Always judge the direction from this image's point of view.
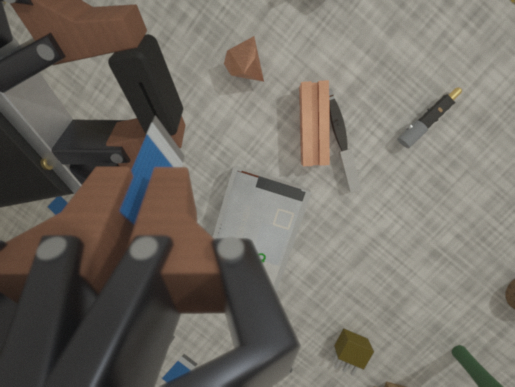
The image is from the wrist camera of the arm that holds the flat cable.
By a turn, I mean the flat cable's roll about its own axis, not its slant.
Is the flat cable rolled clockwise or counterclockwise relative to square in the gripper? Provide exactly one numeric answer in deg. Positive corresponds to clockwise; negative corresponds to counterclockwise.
-22.5
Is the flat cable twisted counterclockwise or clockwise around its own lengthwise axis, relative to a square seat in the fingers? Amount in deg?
Counterclockwise, 22.5 degrees
